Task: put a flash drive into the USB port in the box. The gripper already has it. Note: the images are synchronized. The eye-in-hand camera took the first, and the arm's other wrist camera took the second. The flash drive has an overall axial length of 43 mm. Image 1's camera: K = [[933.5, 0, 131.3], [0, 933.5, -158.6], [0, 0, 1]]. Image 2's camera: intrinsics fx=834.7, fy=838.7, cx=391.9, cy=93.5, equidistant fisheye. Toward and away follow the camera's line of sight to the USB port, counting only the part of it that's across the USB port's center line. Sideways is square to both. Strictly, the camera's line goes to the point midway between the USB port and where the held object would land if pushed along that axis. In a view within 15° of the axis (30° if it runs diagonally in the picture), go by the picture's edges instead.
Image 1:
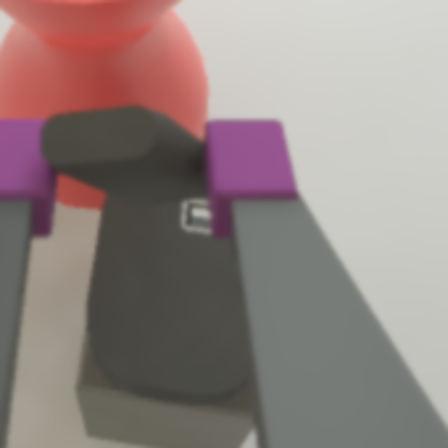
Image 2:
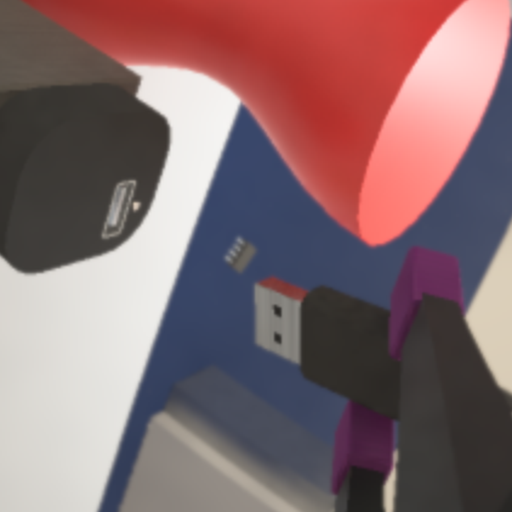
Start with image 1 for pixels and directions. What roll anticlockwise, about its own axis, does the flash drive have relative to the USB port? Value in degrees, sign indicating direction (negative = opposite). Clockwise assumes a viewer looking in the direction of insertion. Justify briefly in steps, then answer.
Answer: Across its tip, its midline runs from (188, 171) to (190, 201)
Matched to the USB port, that would run from (190, 171) to (188, 201)
So it's rolled about 8° anticlockwise
Final answer: 8

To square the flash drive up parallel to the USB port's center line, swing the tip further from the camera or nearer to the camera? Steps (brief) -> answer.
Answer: Tip at (189, 186)
30 mm back along its center line: (129, 153)
If it were straight, that would be at (199, 109)
The difference has a component of 52.3 px nearer to the camera
At about 7.14 px/mm, that's 52.3 / 7.14 = 7.3 mm
Its tail end leans asin(7.3 / 30) = 14° that way, so its tip points further from the camera
Final answer: Nearer

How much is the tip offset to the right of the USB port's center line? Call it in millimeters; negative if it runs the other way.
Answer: -5.7

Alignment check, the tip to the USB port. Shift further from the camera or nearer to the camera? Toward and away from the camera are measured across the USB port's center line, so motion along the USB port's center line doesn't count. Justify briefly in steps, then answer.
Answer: Image 1: tip at (189, 186), USB port at (216, 218)
Image 2: tip at (263, 310), USB port at (118, 209)
Let g be the gap along the axis, d the offset away from image 1's camera, and s the offset to the right in image 1
s ≈ -5.7 mm
In image 1 it looks 3.6 mm out along the axis: 0.31 g + 0.95 d + 0.04 s = 3.6
In image 2 it looks 31.0 mm out along the axis: 0.84 g + 0.48 d + 0.25 s = 31.0
Solving: g = 44.6 mm, d = -10.5 mm
Final answer: Further

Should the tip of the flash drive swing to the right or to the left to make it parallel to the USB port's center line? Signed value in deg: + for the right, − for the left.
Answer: -16

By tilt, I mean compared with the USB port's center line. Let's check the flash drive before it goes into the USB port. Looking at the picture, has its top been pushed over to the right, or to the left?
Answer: Left

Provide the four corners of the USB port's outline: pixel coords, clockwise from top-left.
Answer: (187, 201), (247, 210), (245, 235), (184, 225)

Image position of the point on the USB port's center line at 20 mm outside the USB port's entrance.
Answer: (223, 183)

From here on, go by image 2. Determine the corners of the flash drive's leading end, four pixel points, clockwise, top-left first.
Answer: (254, 283), (272, 276), (273, 336), (255, 344)

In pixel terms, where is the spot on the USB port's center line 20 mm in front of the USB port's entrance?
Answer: (186, 258)

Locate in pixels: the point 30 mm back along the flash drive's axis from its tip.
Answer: (398, 368)

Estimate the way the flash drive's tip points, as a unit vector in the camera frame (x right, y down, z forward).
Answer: [-0.79, -0.15, 0.59]

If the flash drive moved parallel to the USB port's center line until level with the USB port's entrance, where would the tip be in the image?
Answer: (93, 189)

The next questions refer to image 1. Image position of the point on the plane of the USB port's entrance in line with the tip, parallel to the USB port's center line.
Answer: (178, 265)
